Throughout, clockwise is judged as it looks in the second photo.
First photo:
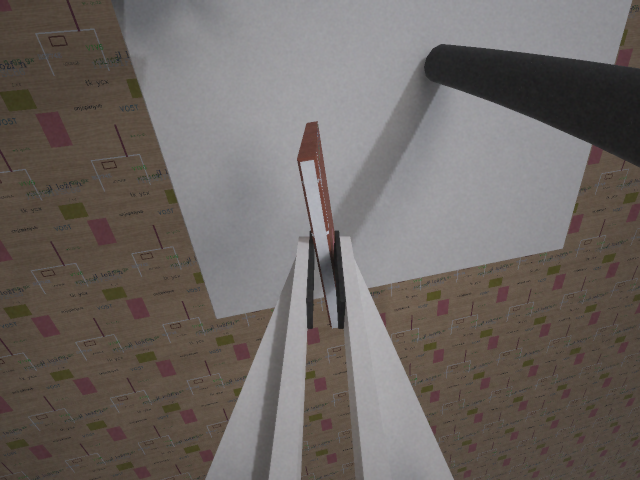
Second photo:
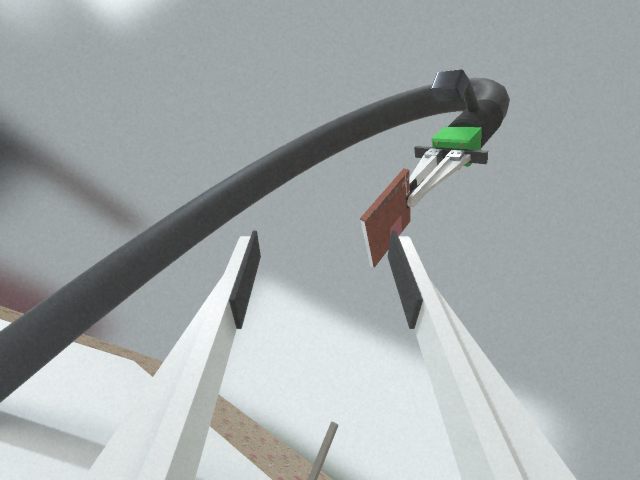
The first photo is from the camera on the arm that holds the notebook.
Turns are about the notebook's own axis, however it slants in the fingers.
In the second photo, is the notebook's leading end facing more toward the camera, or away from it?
toward
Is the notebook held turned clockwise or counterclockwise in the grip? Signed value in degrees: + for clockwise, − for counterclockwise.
9
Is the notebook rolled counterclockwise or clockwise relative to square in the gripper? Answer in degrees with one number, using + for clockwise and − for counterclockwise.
9
